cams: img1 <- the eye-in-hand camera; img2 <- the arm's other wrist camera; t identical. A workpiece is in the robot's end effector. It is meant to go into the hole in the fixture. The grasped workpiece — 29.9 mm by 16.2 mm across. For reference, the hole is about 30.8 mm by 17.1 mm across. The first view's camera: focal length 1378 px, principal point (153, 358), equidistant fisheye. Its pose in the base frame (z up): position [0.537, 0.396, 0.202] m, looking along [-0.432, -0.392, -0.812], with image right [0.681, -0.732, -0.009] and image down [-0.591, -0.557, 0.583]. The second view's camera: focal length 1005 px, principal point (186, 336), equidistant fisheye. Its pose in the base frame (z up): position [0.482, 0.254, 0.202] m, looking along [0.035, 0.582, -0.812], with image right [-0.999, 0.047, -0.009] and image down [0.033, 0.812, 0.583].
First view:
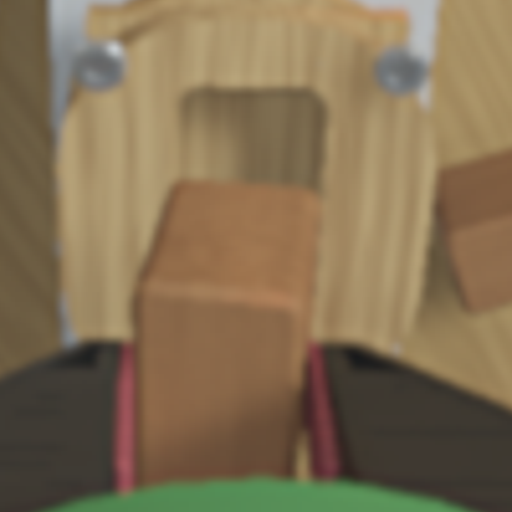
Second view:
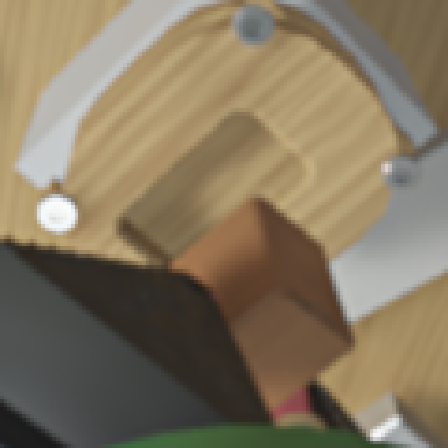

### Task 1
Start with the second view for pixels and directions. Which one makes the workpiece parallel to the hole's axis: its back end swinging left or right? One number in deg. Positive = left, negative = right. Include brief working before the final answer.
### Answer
Leading end at (219, 279)
10 mm back along its center line: (228, 324)
If it were straight, that would be at (220, 317)
The difference has a component of 7.8 px right
At about 7.1 px/mm, that's 7.8 / 7.1 = 1.1 mm
Its back end leans asin(1.1 / 10) = 6° that way, so its leading end points left
So: 6
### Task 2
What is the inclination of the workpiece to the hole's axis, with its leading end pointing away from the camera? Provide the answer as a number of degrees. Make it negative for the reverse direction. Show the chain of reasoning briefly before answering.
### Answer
If it were straight, the workpiece would be seen about 32° from end-on
It's seen about 40° from end-on
Its back end leans 40 - 32 = 8° farther from the camera, so its leading end points closer to the camera
So: -8
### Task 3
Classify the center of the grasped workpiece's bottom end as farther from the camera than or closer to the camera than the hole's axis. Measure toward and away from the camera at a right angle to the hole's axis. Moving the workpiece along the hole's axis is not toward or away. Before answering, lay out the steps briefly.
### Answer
The second view: leading end at (219, 279), hole at (213, 201)
The first view: leading end at (240, 299), hole at (245, 207)
Let g be the gap along the axis, d the offset away from the second view's camera, and s the offset to the right in the second view
s ≈ 0.5 mm
In the second view it looks 11.7 mm out along the axis: 0.47 g + 0.88 d = 11.7
In the first view it looks 9.9 mm out along the axis: 0.49 g - 0.67 d + 0.56 s = 9.9
Solving: g = 21.9 mm, d = 1.6 mm
So: farther
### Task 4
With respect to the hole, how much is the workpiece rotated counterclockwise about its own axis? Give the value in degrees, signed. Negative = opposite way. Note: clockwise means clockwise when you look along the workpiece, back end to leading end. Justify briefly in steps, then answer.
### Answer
Across its leading end, its midline runs from (155, 333) to (288, 221)
Matched to the hole, that would run from (155, 333) to (288, 221)
So it's rolled about 0°
So: 0
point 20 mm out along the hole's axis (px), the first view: (254, 296)
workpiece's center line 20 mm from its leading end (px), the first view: (216, 409)
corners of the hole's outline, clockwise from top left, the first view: (177, 93), (322, 95), (307, 311), (175, 311)
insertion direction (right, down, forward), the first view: [0.01, -0.58, 0.81]
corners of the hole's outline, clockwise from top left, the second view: (113, 226), (244, 107), (316, 175), (185, 286)
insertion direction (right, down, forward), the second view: [0.01, -0.58, 0.81]
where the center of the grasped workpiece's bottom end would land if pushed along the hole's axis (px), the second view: (217, 209)
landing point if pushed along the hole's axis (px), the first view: (233, 202)
